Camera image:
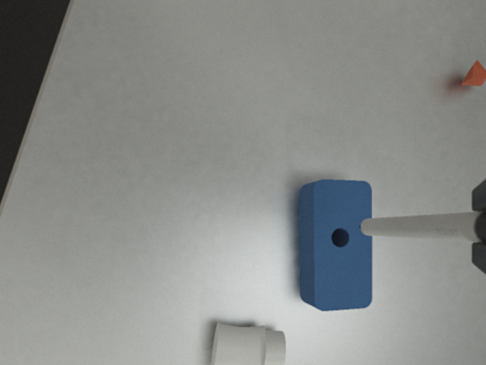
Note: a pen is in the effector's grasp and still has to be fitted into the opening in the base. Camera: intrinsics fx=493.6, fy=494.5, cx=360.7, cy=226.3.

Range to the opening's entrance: 25.8 cm
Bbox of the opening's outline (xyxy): [331, 228, 349, 247]
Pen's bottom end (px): [359, 226]
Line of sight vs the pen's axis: 15°
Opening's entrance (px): [340, 237]

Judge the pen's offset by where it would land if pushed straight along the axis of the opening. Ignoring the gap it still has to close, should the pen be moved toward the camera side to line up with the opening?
No

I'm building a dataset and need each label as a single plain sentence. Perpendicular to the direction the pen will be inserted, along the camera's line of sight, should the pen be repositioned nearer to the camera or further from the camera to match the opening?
It should be repositioned further from the camera.
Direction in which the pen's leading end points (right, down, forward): [-0.26, 0.00, 0.97]
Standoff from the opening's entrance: 28.9 mm
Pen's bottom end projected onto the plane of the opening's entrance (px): [338, 226]
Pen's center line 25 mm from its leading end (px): [374, 226]
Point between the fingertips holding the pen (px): [481, 226]

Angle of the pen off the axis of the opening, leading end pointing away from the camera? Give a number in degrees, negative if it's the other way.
+8
